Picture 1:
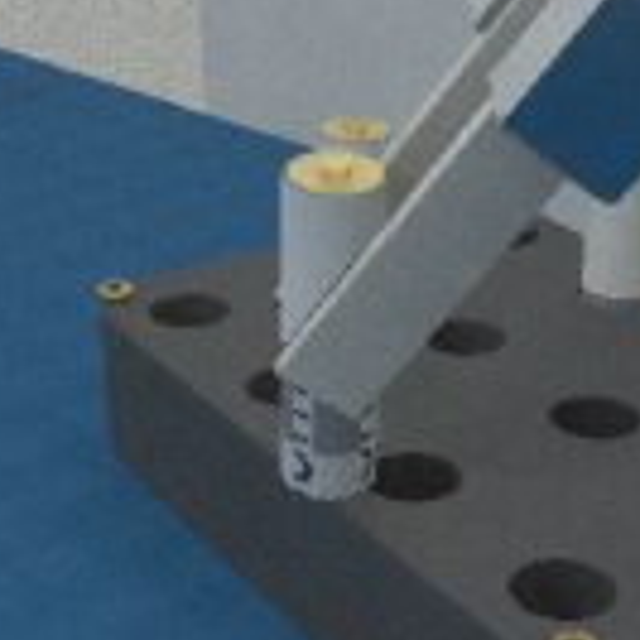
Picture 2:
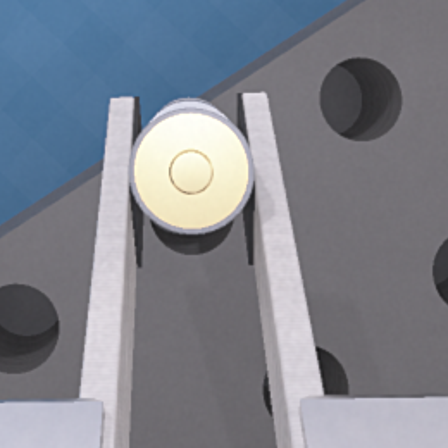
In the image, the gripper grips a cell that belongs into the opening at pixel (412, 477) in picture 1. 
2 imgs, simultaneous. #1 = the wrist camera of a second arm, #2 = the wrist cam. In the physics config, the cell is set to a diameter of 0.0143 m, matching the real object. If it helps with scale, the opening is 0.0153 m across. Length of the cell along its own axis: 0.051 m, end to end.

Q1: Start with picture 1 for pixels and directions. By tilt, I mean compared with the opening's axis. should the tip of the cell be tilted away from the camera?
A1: no
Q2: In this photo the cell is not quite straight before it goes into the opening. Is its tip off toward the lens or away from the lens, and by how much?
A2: Away from the lens, 6°
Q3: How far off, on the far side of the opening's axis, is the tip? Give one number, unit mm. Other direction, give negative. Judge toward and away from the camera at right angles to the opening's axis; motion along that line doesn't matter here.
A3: -0.7
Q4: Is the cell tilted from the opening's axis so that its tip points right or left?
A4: left
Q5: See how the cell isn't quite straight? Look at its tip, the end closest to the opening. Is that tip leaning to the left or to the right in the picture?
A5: Left
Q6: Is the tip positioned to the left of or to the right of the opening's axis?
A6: left
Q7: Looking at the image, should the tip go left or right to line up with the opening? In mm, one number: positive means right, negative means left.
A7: 13.0
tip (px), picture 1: [328, 473]
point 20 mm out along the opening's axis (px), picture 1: [415, 359]
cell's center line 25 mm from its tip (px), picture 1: [332, 333]
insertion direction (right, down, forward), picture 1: [-0.02, 0.84, 0.55]
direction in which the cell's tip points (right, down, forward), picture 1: [-0.05, 0.77, 0.63]
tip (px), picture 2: [189, 138]
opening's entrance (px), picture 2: [192, 211]
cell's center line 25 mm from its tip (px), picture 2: [190, 150]
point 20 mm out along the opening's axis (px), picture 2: [207, 230]
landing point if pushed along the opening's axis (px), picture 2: [189, 137]
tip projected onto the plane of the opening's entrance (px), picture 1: [328, 478]
